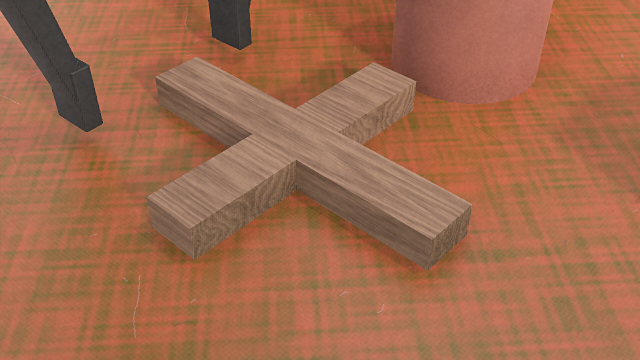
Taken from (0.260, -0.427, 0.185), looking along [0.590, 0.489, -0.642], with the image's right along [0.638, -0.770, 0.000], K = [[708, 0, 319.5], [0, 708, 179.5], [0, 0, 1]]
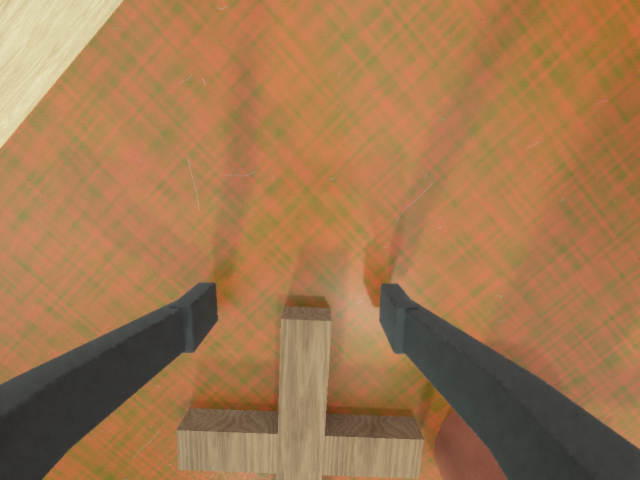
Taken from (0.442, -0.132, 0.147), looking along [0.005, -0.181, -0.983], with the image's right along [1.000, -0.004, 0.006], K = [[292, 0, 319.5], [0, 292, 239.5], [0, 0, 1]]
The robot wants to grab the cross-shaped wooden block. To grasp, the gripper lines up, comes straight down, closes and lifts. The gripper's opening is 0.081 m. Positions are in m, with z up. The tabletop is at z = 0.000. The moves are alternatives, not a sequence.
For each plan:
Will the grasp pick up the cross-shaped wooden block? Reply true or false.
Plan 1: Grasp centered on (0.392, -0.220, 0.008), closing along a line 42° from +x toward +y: false
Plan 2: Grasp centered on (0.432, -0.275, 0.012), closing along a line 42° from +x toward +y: true
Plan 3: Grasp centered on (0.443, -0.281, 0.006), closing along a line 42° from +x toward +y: false
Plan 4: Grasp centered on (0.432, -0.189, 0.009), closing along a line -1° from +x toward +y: true
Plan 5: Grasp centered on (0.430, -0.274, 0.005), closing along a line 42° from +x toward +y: true
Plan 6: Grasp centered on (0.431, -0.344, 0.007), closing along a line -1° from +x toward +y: true
